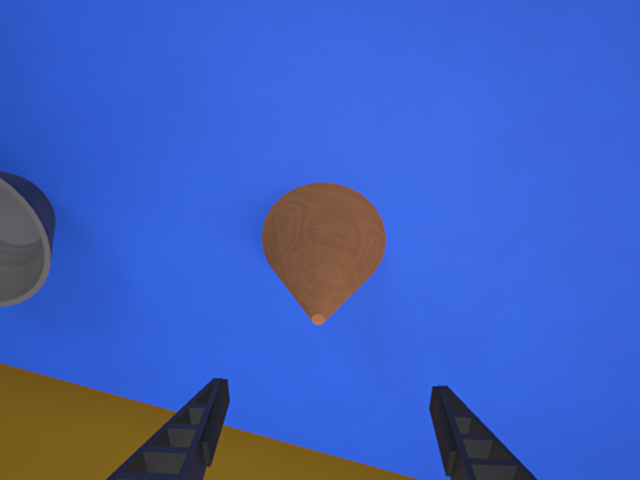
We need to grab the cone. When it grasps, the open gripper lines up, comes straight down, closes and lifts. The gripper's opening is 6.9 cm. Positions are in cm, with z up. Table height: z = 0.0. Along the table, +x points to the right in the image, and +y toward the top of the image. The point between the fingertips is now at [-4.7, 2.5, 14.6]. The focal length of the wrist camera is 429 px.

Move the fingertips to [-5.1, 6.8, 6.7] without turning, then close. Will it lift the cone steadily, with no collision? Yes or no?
No
